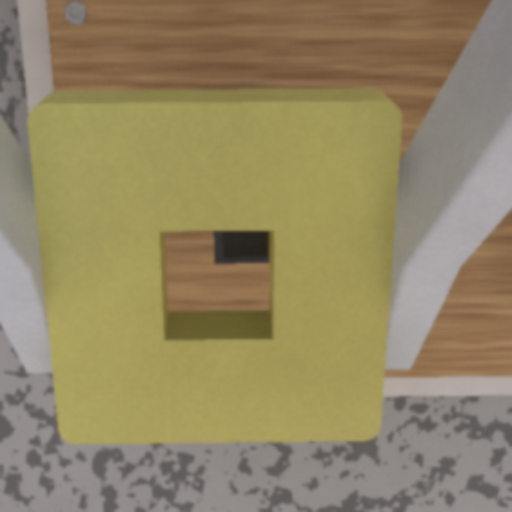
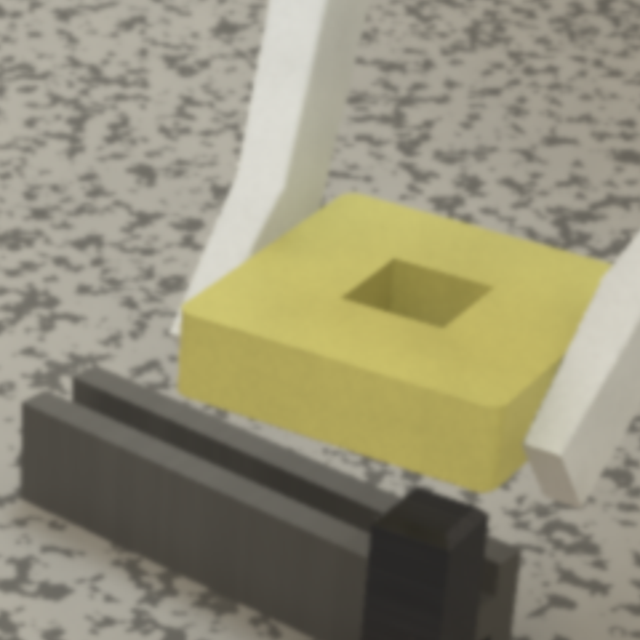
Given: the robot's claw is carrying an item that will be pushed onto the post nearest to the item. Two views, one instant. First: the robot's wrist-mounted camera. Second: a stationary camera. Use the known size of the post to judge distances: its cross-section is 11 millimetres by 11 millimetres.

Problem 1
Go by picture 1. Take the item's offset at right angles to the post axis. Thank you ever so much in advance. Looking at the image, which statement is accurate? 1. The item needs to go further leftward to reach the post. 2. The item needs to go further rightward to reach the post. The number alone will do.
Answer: 2
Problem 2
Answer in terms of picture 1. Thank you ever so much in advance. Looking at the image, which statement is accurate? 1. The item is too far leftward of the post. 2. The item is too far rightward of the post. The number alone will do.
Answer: 1
